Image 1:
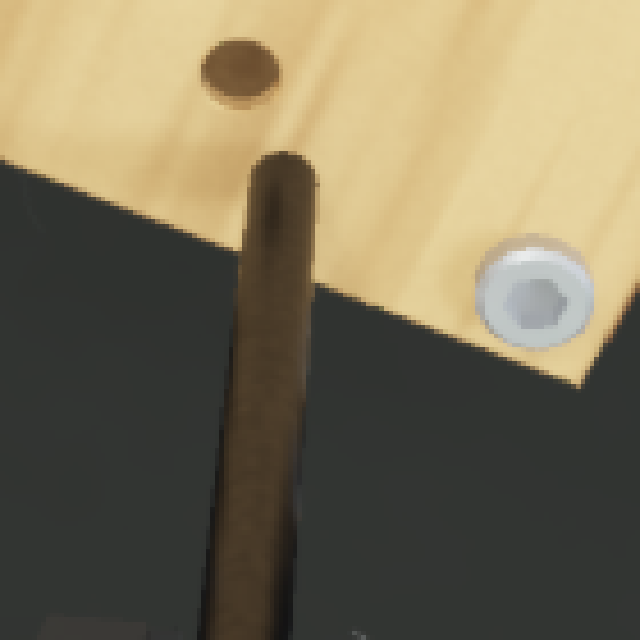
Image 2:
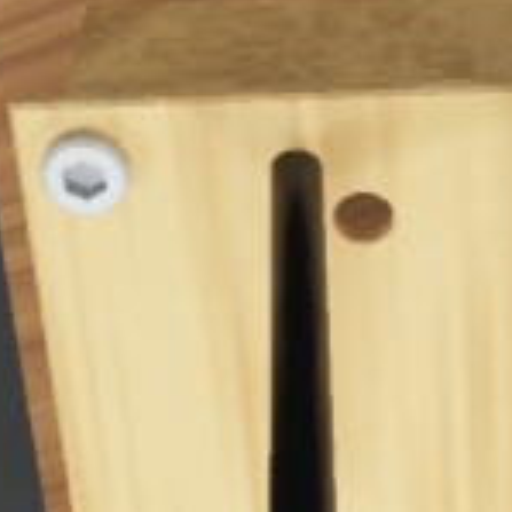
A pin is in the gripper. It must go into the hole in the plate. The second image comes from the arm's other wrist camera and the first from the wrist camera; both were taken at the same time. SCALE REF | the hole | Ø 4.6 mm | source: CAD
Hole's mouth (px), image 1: (240, 76)
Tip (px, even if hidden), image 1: (284, 178)
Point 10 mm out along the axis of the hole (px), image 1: (233, 165)
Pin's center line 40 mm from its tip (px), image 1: (245, 623)
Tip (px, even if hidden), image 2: (296, 167)
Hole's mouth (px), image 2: (364, 218)
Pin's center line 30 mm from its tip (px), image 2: (301, 445)
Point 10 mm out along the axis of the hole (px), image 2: (364, 299)
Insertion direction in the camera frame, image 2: [0.10, -0.46, 0.88]
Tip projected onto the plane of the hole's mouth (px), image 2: (296, 165)
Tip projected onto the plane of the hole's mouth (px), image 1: (284, 176)

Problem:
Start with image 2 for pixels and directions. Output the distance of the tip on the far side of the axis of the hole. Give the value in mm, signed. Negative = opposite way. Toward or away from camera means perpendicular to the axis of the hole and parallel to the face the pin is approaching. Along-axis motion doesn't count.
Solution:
-5

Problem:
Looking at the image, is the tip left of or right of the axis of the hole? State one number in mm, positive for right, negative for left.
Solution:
-5

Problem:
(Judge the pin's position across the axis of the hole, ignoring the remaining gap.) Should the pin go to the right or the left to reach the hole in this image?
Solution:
The right

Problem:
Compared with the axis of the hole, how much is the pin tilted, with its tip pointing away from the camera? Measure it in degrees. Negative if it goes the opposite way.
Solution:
-1

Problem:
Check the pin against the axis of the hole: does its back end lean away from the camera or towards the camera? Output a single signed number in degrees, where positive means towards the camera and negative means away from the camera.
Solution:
-1

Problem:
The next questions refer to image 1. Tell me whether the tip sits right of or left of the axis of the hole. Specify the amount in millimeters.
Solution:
Right, 3 mm

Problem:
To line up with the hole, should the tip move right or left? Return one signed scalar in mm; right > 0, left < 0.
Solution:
-3
